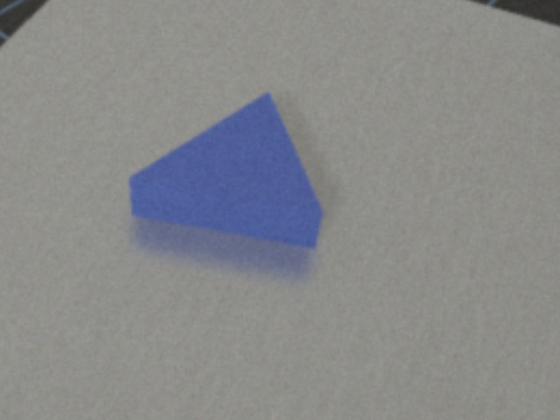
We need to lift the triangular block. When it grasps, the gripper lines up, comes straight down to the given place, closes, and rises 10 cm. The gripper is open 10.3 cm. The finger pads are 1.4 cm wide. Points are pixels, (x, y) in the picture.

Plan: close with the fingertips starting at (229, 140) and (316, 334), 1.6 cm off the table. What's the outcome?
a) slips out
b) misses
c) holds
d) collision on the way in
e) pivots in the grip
d
